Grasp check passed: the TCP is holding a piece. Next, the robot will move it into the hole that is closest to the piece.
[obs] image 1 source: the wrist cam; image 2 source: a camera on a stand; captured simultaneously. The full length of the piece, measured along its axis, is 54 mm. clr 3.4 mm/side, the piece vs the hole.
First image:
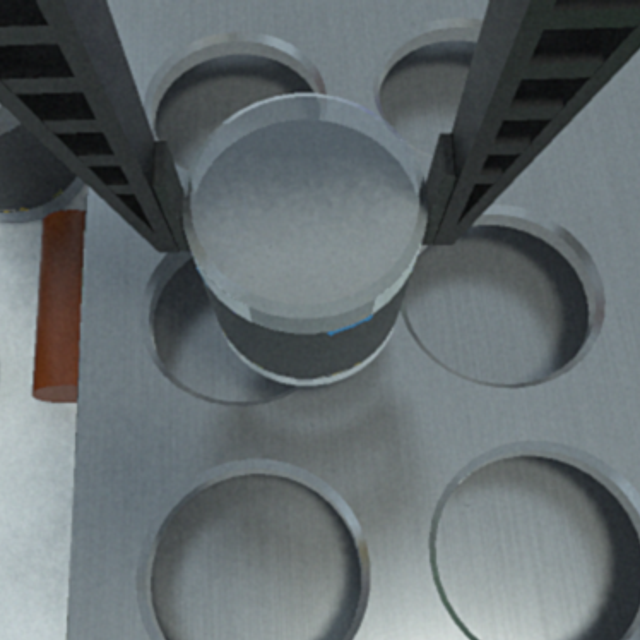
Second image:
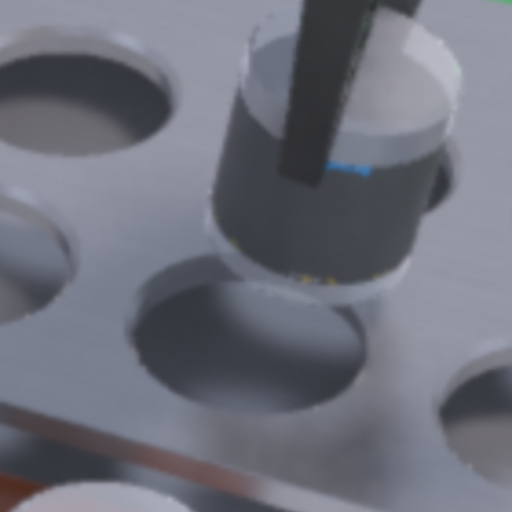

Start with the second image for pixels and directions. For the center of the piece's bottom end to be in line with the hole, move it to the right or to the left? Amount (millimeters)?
10.3 mm left

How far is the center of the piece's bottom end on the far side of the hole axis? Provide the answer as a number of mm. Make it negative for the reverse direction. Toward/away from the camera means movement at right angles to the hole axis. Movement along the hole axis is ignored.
15.9

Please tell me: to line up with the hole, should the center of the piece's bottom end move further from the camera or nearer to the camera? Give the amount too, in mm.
15.9 mm nearer

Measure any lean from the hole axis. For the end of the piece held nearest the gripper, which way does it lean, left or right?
right

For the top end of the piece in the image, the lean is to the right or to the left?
right
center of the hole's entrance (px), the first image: x=243, y=308
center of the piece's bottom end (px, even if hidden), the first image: x=307, y=298
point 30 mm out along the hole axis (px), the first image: x=231, y=252
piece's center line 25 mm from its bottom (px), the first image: x=306, y=259
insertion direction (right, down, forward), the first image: [0.02, 0.35, 0.94]
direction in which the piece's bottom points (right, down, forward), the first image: [0.01, 0.24, 0.97]
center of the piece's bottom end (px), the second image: x=305, y=241
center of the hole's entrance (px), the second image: x=250, y=330
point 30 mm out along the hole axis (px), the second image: x=260, y=229
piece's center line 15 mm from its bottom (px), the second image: x=319, y=193
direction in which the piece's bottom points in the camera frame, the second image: [-0.07, 0.74, 0.67]
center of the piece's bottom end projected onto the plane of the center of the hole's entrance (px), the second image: x=299, y=292
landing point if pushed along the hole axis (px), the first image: x=308, y=324

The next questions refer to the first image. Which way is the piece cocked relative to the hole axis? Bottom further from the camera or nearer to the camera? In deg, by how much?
7 degrees further
